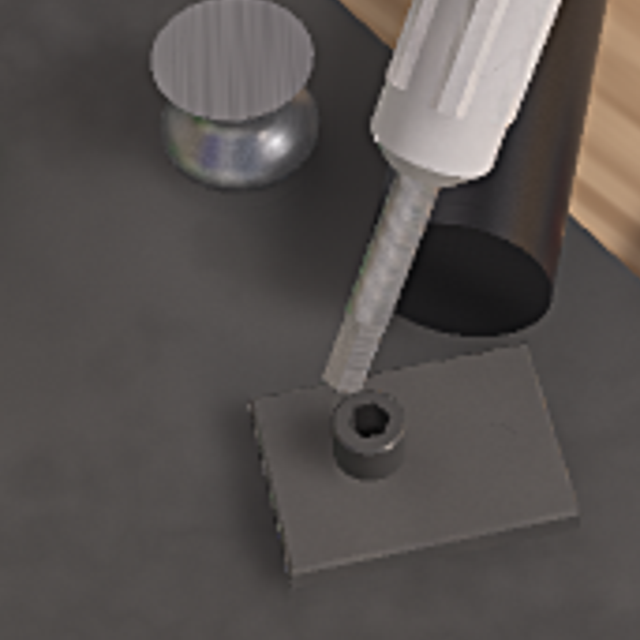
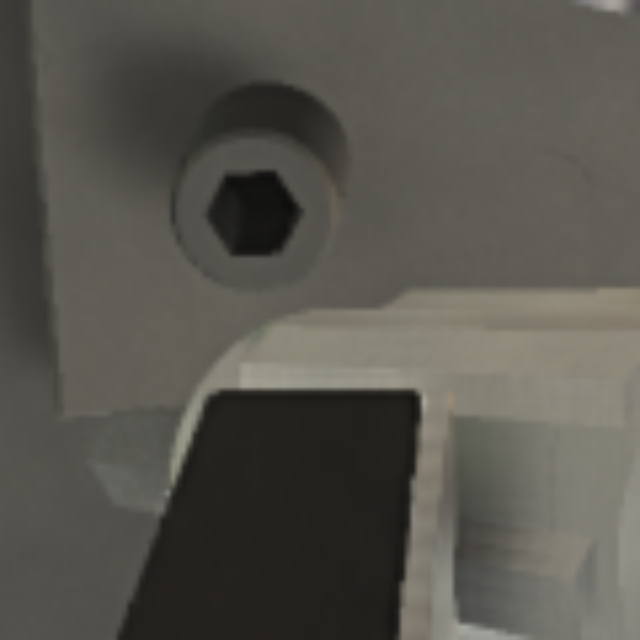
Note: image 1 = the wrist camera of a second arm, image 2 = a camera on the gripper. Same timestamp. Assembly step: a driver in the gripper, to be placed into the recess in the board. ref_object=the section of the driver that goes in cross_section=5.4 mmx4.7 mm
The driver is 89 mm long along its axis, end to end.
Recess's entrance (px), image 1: (368, 420)
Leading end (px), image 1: (341, 383)
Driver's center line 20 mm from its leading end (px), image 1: (394, 242)
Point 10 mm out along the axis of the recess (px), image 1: (367, 379)
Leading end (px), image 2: (136, 455)
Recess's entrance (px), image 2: (253, 213)
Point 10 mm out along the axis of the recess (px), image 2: (230, 290)
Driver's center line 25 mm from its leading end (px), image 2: (274, 474)
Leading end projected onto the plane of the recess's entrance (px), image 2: (187, 300)
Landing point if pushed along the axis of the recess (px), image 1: (345, 459)
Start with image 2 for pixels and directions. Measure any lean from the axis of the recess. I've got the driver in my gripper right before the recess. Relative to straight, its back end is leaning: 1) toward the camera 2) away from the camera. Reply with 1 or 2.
1
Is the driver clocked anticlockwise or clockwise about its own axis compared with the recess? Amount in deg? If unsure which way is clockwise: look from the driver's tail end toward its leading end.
2.2° clockwise
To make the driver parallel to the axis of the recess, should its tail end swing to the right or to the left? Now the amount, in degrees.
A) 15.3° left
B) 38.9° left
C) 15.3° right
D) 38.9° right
A
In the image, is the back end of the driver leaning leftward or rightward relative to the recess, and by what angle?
Rightward, 15.3°
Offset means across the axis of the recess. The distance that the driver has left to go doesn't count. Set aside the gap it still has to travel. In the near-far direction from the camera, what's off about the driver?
It's too far from the camera.
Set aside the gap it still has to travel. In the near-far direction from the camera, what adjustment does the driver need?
Move it nearer the camera.
